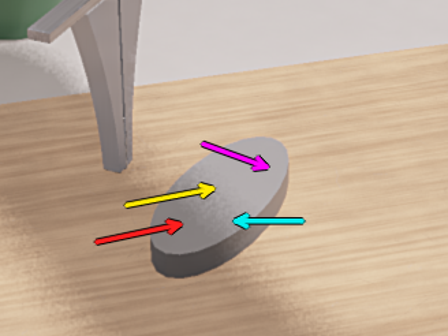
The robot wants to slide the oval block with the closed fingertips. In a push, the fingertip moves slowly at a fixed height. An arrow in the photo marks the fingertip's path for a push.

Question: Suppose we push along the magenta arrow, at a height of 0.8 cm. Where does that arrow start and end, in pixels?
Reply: From (203, 144) to (266, 166)

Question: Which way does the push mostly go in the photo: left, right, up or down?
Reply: right

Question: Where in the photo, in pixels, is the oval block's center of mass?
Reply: (222, 203)

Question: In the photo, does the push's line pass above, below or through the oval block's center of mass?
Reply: Above it

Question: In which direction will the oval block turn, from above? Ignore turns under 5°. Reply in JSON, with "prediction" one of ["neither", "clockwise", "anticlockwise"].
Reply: {"prediction": "clockwise"}
